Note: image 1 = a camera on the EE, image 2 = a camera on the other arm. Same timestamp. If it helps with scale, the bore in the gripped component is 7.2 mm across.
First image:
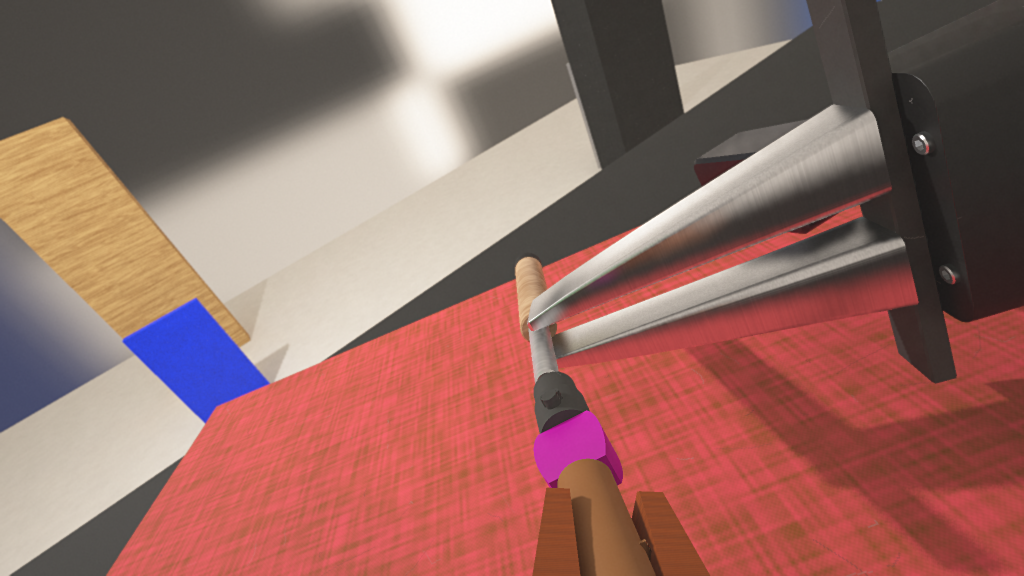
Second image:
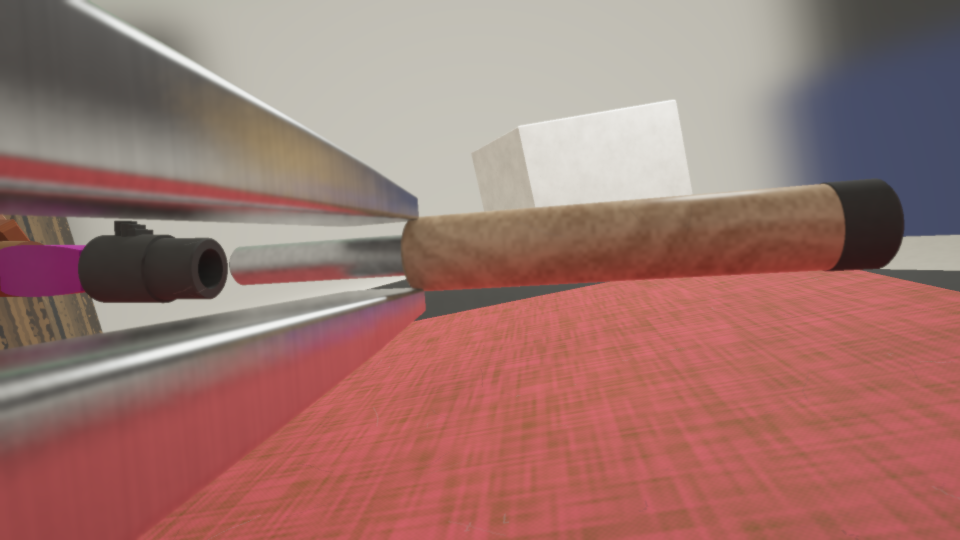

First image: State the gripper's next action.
Swing the gripped component's rear end 4° left and 5° to the far side, pivoting on its leading end. Move the gripped component 1.3 mm left. Then push it straight on.
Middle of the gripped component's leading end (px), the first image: x=554, y=390
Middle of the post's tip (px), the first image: x=547, y=381
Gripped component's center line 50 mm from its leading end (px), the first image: x=607, y=549
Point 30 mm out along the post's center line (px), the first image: x=561, y=461
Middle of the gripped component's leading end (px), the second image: x=210, y=268
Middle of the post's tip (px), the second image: x=239, y=266
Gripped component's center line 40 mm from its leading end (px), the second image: x=8, y=269
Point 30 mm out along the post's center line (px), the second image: x=99, y=275
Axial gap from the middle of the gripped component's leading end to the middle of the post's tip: 4.9 mm
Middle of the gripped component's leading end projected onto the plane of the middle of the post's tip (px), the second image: x=235, y=267
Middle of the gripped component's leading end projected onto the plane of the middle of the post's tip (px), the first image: x=552, y=380
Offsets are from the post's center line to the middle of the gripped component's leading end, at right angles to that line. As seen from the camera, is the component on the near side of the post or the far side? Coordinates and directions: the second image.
near
